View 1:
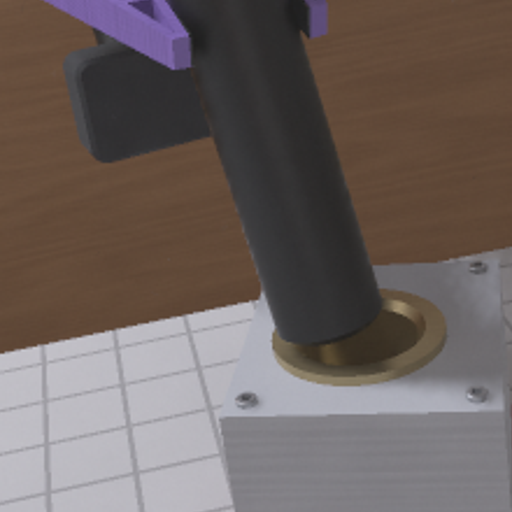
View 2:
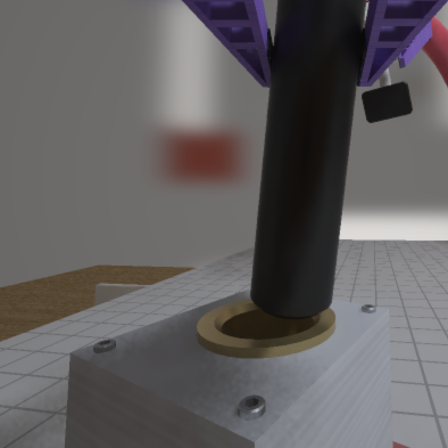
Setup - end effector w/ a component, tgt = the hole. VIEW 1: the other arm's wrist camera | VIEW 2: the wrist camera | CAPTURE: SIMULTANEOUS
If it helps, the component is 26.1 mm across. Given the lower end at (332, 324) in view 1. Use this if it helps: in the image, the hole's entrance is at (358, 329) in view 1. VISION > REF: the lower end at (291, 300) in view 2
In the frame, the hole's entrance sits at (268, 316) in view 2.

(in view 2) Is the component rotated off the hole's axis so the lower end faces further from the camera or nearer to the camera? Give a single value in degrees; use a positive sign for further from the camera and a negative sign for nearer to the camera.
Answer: 10.1
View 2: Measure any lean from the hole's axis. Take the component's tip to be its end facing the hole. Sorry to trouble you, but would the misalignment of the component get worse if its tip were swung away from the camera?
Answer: Yes
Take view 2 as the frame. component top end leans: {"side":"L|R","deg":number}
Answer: {"side":"R","deg":5.5}
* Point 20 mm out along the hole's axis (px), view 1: (349, 255)
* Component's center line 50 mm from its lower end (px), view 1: (269, 128)
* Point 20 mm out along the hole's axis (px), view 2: (269, 251)
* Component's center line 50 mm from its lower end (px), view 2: (307, 144)
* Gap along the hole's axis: 4.4 mm
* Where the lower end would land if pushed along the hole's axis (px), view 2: (291, 314)
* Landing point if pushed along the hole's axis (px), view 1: (334, 340)
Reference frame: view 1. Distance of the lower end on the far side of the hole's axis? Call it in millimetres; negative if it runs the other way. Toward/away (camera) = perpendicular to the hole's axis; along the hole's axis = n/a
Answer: -3.7
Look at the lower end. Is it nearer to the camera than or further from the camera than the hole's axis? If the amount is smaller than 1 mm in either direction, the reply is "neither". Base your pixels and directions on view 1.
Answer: Nearer
